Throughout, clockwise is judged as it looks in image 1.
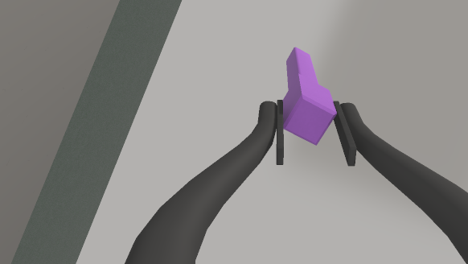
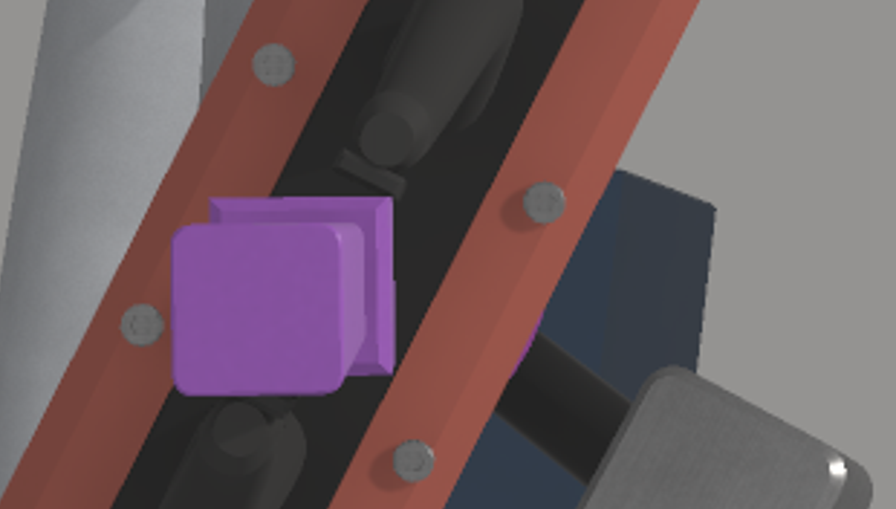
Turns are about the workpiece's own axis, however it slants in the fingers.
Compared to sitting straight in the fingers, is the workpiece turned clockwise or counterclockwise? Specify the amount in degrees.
Clockwise, 27.7 degrees
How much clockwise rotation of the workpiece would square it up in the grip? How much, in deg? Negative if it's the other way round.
-27.7
